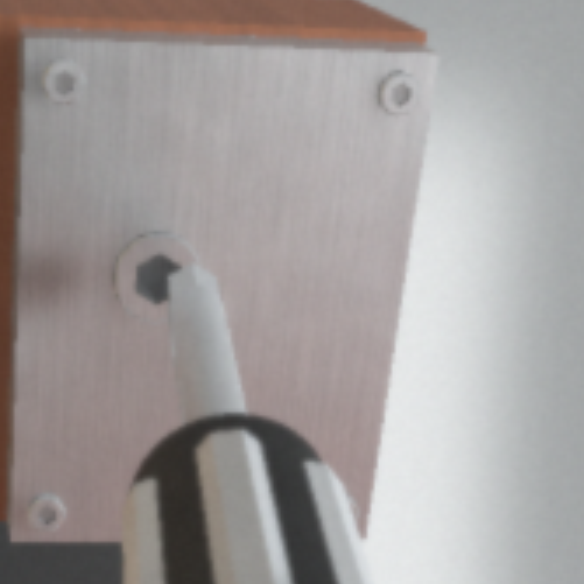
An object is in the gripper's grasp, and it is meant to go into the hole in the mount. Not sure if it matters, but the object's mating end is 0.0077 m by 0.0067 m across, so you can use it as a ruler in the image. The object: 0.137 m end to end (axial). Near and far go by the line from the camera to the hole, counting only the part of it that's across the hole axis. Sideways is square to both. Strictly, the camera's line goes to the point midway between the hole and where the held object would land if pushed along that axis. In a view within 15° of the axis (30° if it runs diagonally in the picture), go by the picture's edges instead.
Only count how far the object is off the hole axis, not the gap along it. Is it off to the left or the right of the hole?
right
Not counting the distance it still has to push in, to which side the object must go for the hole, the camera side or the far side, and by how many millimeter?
To the far side, 1.0 mm.
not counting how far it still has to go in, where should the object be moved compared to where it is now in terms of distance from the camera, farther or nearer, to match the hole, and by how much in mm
farther, 1.0 mm
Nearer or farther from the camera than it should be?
nearer
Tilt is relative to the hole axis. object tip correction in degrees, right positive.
-7
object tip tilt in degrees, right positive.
7
